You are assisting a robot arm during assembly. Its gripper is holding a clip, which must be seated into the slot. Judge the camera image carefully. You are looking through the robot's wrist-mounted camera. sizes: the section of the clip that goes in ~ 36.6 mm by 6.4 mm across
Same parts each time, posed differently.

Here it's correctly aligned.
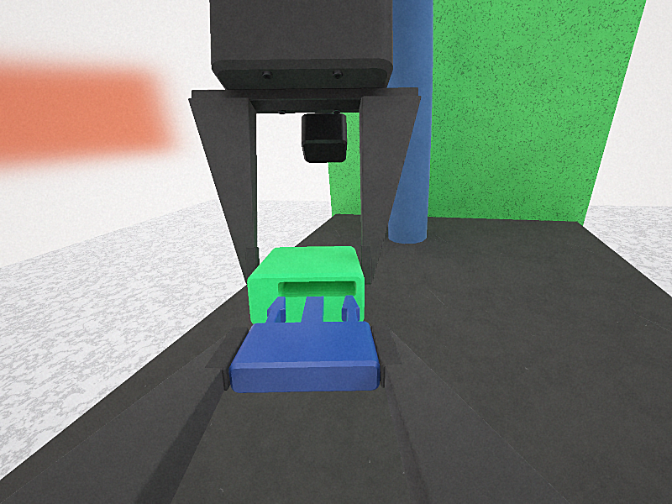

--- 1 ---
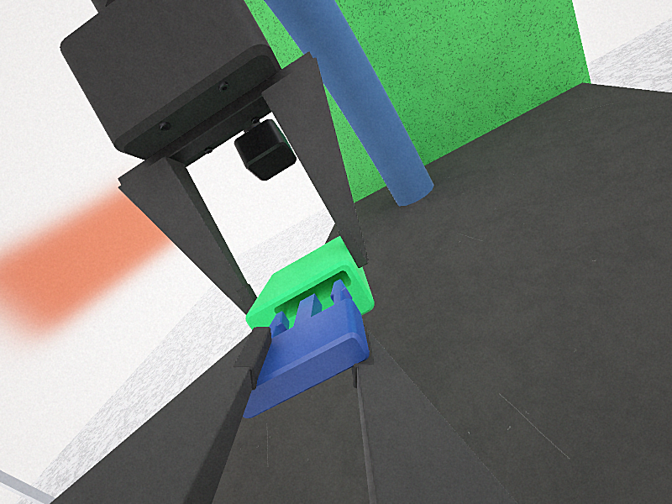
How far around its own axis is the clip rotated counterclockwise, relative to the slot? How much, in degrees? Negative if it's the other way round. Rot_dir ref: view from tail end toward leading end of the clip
0
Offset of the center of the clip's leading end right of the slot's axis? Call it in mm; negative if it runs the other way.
0.0
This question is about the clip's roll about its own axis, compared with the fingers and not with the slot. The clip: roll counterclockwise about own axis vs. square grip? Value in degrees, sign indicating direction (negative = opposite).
29
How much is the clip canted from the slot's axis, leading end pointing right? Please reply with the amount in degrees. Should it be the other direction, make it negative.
0
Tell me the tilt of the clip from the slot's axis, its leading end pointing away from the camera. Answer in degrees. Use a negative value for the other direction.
0
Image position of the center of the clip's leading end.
x=311, y=302
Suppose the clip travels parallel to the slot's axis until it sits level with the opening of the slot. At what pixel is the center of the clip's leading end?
x=312, y=296
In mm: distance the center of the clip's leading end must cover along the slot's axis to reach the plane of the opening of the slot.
7.2 mm

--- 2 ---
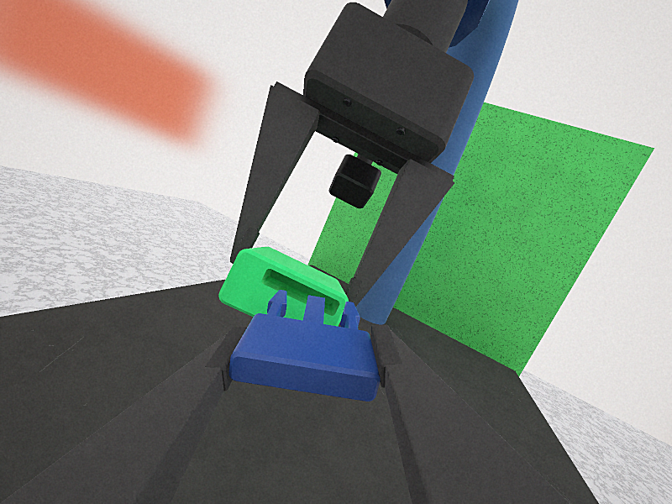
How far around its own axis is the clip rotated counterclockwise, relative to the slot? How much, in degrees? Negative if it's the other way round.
16
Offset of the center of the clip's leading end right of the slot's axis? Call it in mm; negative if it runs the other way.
6.8
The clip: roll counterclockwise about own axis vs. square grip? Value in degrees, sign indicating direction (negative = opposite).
-12
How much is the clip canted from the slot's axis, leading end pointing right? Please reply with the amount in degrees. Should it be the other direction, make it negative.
3
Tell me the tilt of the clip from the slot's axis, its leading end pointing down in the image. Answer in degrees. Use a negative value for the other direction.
-12
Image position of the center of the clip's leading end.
x=315, y=302
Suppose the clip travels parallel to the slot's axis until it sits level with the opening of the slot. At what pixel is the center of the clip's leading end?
x=315, y=297
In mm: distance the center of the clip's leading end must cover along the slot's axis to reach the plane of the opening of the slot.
Can't tell exactly from nearly end-on: about 1 to 15 mm. A look from the side would settle it.
